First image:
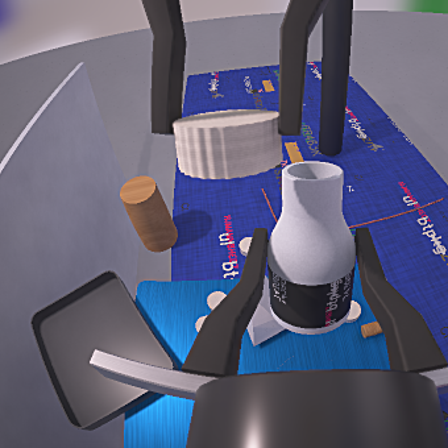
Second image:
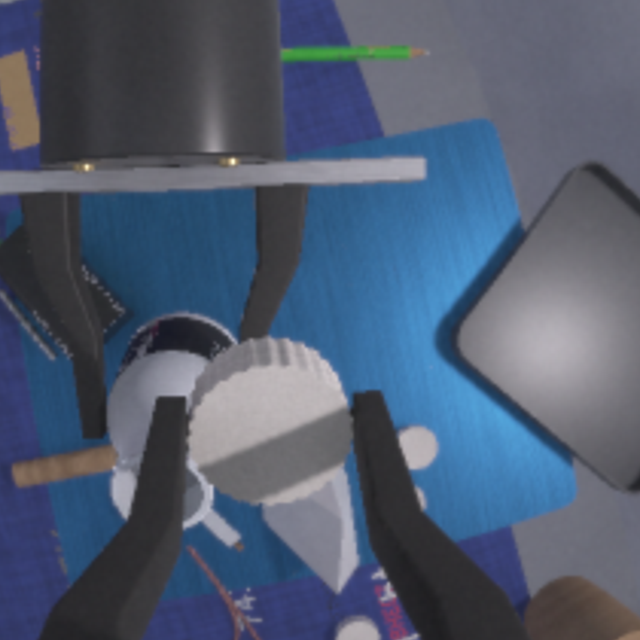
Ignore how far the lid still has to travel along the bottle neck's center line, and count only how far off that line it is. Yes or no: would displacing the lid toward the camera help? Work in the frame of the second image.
No

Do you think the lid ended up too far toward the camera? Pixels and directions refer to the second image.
Yes

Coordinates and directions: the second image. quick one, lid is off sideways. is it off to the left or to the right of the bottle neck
to the right

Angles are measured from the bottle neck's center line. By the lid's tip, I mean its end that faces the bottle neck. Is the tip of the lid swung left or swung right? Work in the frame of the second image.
It's swung left.

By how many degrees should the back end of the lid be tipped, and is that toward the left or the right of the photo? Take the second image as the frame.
2°, toward the left.
